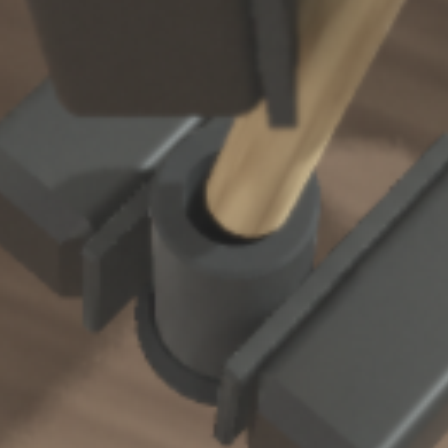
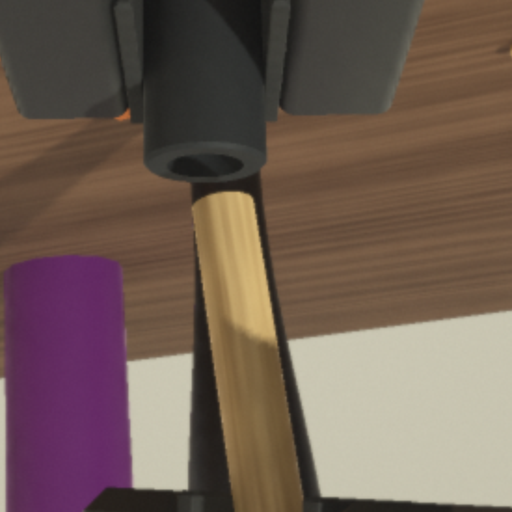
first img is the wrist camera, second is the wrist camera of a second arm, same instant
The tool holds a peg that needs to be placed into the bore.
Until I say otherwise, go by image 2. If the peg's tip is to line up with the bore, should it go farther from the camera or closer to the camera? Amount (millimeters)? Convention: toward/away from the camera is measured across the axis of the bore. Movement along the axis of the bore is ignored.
0.5 mm closer

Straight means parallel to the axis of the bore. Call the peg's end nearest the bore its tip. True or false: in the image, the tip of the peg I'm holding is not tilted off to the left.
False

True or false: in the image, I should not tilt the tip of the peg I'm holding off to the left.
True

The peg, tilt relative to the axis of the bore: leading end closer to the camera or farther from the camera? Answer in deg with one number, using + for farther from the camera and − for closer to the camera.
7

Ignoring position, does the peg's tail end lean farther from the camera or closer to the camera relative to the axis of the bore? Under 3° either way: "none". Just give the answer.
closer
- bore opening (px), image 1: [235, 196]
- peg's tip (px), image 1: [249, 195]
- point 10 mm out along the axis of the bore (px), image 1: [238, 134]
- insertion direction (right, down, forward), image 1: [-0.06, 0.44, 0.89]
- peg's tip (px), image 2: [222, 204]
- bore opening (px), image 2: [205, 165]
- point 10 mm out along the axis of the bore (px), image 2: [207, 275]
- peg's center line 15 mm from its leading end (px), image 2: [248, 370]
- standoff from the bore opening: 3.5 mm
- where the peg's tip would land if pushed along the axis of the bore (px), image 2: [221, 167]
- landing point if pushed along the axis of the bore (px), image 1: [247, 216]
